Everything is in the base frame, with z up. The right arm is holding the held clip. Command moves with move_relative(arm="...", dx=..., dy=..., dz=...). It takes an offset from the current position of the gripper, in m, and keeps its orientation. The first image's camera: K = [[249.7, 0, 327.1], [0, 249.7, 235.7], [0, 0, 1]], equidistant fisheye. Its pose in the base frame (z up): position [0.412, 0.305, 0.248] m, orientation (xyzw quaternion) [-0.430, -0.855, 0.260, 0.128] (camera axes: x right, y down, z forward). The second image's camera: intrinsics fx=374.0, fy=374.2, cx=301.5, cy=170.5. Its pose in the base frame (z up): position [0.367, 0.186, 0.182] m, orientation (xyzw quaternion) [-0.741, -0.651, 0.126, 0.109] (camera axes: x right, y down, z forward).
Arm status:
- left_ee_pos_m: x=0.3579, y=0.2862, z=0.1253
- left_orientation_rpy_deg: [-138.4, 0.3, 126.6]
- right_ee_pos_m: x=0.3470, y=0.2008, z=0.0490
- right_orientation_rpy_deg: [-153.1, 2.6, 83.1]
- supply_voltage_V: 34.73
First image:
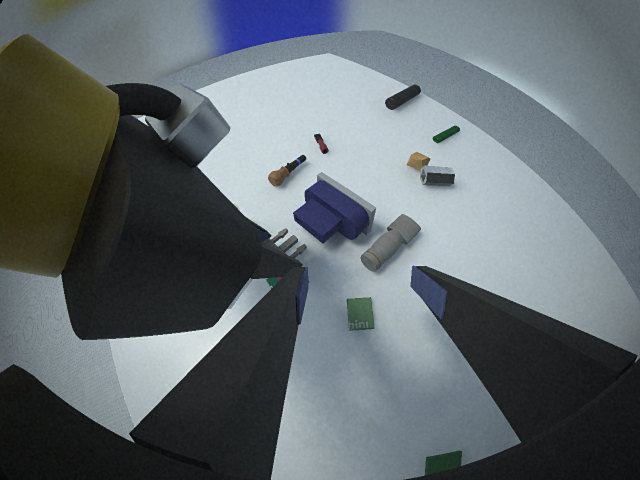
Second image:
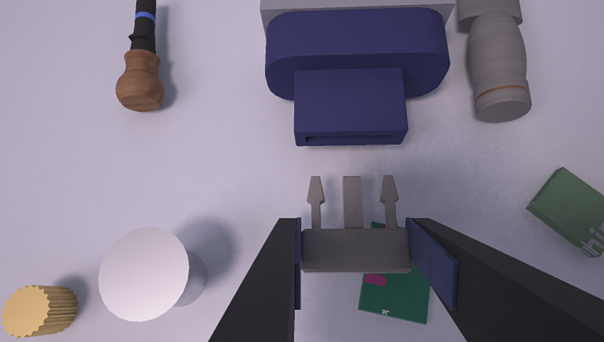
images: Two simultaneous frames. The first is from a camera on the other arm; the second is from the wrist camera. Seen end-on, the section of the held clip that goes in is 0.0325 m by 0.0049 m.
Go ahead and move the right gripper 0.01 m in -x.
move_relative(arm="right", dx=-0.0100, dy=0.0000, dz=0.0000)
